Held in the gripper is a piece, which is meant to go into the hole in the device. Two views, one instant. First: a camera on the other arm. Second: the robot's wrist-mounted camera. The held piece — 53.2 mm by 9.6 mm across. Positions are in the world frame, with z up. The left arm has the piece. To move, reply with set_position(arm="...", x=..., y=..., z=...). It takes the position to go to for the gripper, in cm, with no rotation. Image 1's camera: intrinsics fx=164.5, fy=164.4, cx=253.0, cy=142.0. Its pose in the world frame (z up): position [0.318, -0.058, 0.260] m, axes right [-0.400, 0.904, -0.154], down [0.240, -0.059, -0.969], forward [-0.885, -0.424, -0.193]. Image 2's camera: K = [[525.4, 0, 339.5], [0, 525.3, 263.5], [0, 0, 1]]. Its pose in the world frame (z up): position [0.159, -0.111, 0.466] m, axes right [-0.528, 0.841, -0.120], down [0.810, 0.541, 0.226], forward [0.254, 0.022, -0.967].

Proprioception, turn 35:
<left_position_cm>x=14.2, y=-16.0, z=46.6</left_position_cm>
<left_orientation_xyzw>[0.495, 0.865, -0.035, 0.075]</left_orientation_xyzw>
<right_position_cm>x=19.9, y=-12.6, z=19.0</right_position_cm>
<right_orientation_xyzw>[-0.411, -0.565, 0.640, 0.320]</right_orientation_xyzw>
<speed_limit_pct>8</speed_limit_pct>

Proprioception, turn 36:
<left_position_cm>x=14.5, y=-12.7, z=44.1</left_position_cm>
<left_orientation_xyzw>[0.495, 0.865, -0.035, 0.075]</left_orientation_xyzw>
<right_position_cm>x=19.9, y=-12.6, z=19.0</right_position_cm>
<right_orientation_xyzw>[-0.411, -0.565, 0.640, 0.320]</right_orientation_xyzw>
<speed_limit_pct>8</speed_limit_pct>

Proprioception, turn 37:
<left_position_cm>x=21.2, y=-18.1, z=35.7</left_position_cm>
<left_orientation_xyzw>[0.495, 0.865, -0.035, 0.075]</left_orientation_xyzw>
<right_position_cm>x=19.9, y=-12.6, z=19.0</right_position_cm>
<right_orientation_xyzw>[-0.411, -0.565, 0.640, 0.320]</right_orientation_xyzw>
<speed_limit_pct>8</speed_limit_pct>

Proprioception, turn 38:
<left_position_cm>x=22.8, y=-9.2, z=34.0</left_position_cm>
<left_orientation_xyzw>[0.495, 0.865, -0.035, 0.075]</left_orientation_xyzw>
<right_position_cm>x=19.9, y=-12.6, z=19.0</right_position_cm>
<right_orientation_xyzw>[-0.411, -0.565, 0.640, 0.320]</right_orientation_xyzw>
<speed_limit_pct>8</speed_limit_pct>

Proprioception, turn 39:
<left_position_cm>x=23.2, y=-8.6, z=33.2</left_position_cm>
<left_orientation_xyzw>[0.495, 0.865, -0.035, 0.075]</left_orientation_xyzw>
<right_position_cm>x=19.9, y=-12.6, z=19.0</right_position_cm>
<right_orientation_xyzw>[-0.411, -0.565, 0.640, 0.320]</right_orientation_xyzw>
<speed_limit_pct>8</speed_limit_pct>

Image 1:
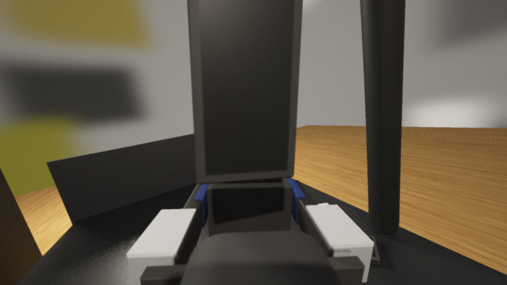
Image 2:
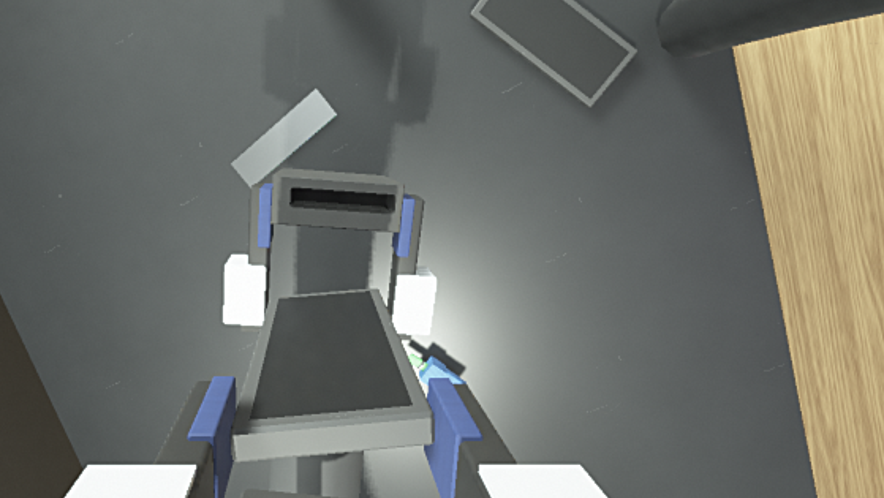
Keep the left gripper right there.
set_position(arm="left", x=23.2, y=-8.6, z=33.2)
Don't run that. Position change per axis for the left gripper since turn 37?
x=2.0, y=9.5, z=-2.5
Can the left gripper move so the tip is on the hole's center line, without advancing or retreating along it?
set_position(arm="left", x=18.7, y=-10.3, z=33.0)
